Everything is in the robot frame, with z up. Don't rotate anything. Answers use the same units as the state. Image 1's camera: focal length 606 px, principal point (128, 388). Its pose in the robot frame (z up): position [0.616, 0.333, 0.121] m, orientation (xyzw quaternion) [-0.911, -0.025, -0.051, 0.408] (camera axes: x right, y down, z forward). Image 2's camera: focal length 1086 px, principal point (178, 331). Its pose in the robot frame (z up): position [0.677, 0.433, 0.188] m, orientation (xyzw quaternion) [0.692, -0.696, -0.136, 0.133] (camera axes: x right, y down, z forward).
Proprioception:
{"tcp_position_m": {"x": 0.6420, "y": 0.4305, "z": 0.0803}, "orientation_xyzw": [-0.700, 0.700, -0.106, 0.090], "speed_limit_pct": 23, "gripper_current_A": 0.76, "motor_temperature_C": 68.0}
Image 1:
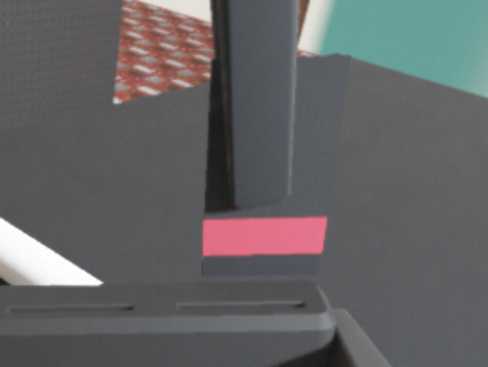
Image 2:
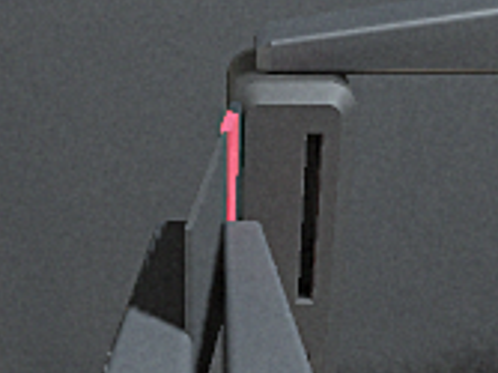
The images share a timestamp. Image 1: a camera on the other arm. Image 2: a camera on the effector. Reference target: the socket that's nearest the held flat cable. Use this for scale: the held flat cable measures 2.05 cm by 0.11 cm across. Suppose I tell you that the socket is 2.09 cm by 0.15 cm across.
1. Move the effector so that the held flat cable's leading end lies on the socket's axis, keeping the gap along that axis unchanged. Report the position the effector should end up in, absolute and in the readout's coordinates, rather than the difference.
{"x": 0.6377, "y": 0.4218, "z": 0.0799}

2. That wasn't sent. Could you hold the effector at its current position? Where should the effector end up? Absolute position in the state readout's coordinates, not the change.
{"x": 0.6420, "y": 0.4305, "z": 0.0803}
